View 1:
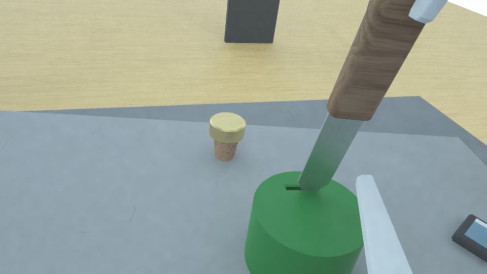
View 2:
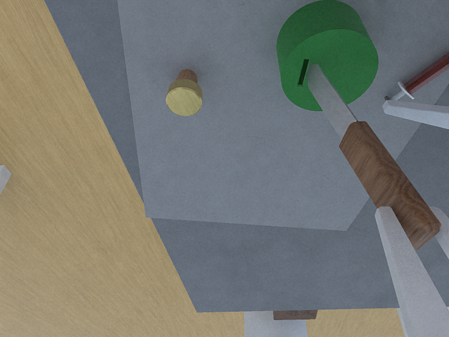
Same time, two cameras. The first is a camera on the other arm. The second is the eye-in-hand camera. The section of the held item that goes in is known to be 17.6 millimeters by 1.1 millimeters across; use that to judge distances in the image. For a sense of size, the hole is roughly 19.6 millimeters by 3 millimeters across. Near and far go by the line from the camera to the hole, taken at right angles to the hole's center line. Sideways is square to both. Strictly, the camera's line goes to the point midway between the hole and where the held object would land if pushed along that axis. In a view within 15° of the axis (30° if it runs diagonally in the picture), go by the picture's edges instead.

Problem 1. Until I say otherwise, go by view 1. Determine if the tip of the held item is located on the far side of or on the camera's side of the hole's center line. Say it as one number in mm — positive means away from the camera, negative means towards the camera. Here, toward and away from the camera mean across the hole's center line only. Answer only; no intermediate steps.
-0.9
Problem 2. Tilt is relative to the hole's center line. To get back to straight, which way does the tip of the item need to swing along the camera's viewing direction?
Toward the camera
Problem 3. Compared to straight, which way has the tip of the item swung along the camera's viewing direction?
Away from the camera
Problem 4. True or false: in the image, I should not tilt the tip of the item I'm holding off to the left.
True
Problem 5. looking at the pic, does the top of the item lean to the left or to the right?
right
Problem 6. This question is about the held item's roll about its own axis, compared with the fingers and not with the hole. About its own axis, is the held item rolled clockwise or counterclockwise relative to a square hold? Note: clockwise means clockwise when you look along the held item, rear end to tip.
clockwise
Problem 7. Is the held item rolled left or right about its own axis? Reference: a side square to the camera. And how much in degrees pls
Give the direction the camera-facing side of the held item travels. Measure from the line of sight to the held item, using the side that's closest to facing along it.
30° right
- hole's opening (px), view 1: (302, 187)
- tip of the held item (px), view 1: (309, 190)
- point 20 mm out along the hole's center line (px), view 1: (310, 160)
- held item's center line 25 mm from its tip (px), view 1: (322, 163)
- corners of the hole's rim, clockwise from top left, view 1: (285, 185), (318, 185), (319, 189), (287, 189)
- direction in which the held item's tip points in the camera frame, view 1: [-0.15, 0.66, 0.74]
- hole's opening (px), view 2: (303, 73)
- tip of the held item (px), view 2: (308, 69)
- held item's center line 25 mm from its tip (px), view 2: (323, 92)
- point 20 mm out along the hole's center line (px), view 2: (307, 91)
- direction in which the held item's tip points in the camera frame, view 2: [-0.23, -0.74, 0.63]
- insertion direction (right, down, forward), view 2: [0.01, -0.76, 0.65]
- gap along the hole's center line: 0.3 mm
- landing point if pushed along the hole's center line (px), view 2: (308, 69)
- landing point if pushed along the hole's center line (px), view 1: (309, 190)
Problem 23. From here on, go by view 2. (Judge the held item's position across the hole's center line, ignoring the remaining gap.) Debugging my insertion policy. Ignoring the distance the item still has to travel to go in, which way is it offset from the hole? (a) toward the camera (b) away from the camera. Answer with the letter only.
a
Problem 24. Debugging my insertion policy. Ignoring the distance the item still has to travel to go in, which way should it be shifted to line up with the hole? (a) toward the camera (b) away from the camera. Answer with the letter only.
b
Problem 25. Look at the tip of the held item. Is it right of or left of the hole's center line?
right
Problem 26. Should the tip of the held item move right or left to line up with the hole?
left
